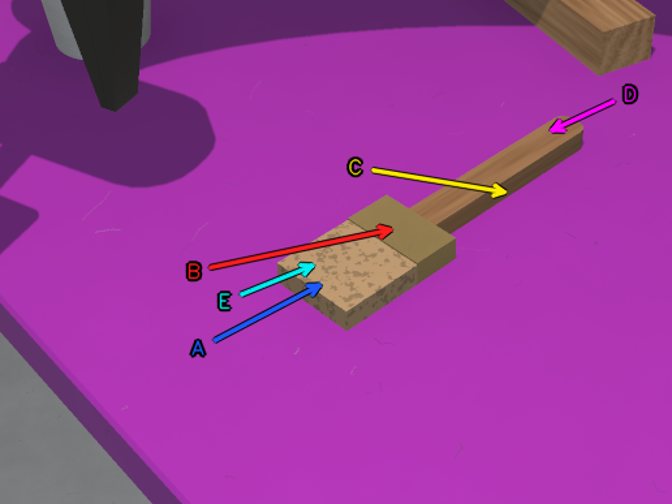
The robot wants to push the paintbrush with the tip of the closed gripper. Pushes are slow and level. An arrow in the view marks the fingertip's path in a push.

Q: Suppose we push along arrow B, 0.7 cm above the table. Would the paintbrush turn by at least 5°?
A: Yes
